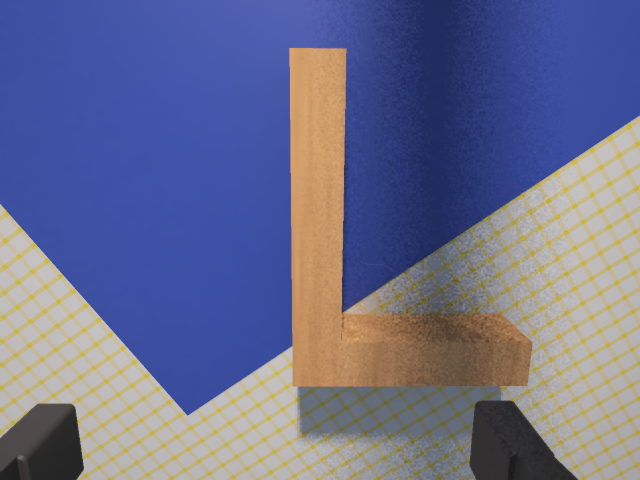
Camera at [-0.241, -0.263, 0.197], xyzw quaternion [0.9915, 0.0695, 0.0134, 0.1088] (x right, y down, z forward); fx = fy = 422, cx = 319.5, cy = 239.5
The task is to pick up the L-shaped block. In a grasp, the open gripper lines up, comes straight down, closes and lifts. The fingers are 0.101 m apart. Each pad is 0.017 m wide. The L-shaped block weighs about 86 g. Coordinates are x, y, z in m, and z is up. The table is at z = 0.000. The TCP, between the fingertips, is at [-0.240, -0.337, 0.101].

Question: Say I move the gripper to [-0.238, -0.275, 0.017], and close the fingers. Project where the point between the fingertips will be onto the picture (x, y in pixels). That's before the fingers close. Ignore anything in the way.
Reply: [316, 175]

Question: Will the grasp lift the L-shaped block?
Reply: Yes.

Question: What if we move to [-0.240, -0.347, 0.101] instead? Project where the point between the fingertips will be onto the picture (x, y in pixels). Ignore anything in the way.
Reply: [272, 470]

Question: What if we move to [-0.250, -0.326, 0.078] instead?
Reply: [254, 349]

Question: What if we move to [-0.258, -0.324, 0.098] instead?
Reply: [214, 377]

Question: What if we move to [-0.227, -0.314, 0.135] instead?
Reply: [355, 463]
